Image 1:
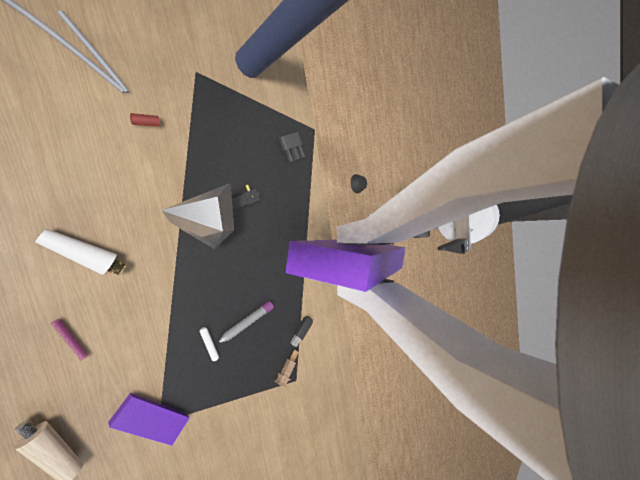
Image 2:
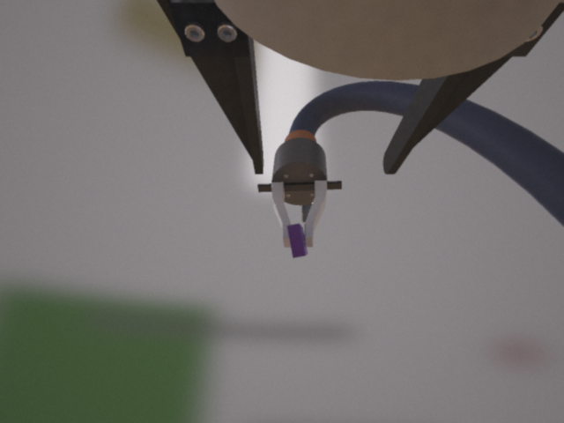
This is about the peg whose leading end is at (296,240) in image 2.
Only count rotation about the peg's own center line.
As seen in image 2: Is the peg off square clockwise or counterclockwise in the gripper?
Counterclockwise
